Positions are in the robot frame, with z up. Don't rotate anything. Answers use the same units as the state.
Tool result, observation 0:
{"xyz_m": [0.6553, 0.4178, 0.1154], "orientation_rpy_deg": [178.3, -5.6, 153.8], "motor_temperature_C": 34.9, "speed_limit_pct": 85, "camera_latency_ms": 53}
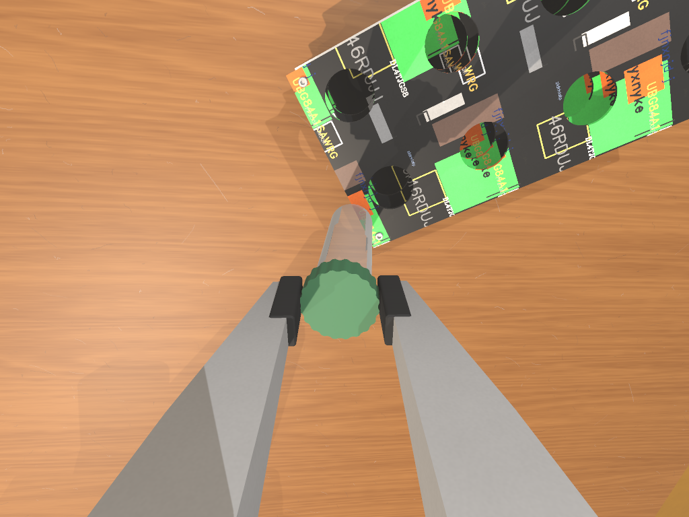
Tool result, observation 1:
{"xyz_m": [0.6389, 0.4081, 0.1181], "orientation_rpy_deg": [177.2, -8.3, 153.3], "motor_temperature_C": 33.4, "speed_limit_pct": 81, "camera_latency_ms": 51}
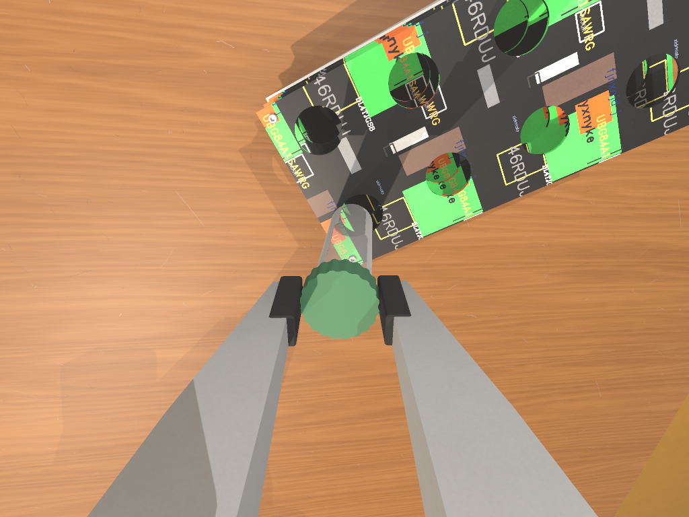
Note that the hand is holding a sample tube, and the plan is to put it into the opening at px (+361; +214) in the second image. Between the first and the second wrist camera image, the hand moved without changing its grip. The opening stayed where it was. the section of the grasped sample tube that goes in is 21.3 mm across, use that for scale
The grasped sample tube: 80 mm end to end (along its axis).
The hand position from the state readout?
[0.6389, 0.4081, 0.1181]
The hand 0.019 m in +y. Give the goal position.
[0.6389, 0.4271, 0.1181]
